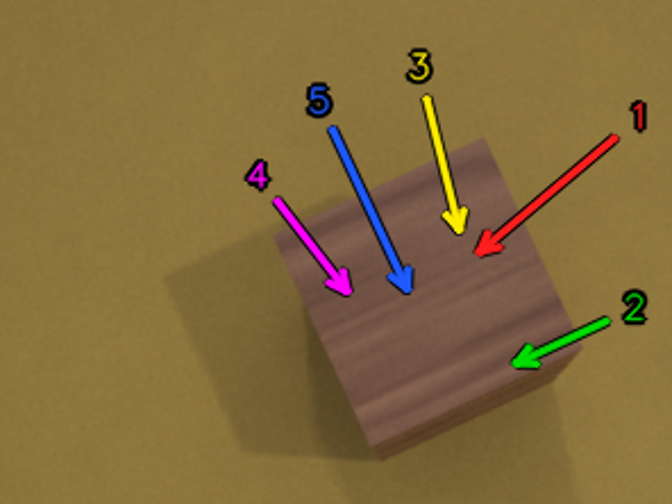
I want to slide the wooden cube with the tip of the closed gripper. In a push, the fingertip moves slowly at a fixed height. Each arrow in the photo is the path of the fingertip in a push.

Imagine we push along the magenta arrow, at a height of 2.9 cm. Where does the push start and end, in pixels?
From (277, 200) to (347, 291)

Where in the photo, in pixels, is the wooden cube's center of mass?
(427, 316)

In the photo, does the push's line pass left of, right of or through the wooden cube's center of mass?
Left of it

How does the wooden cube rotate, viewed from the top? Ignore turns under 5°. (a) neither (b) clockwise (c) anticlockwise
c
